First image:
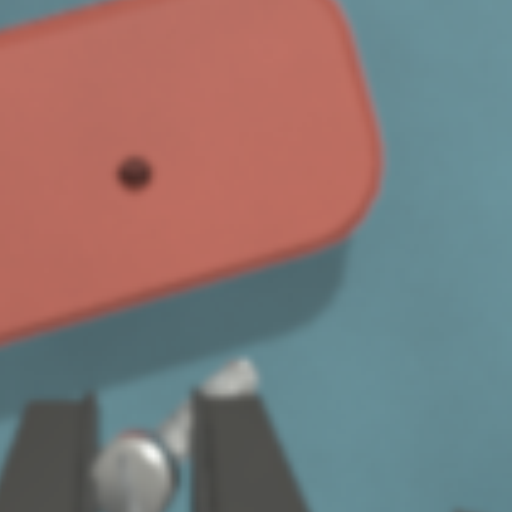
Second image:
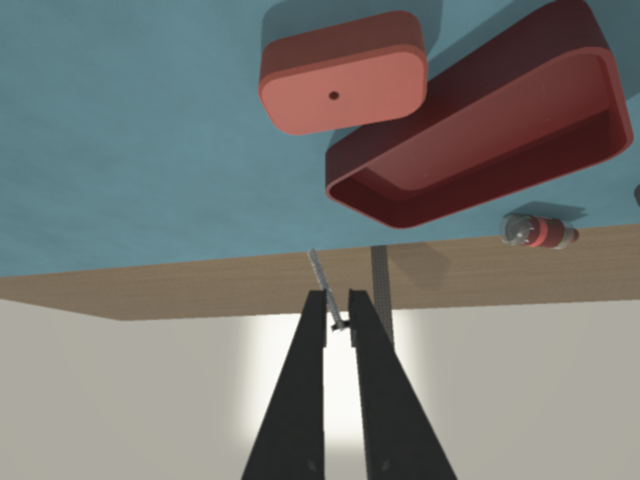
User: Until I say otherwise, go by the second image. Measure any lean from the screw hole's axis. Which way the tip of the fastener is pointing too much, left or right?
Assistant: It points too much to the left.

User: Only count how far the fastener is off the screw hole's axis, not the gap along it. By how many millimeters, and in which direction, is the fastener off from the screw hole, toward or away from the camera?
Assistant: 6.4 mm toward the camera

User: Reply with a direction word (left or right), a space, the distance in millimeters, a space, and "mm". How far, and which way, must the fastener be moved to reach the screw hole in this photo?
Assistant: right 8.5 mm

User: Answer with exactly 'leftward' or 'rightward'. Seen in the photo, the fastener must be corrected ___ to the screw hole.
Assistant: rightward

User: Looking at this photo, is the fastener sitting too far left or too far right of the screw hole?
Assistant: It's sitting too far left.
